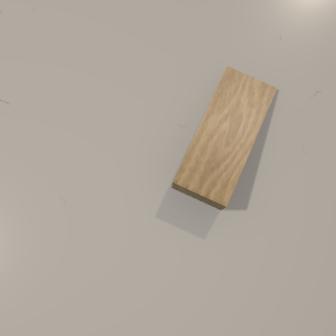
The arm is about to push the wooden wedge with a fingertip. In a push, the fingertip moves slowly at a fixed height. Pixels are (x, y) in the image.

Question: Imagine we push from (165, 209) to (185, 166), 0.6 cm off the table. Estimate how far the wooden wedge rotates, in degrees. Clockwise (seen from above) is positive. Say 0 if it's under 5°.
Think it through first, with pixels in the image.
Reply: In the image, it goes mostly up.
The center of mass is at (218, 151).
The push's line passes left of the center of mass.
Pushing up, left of the center of mass, turns it clockwise.
Answer: 13
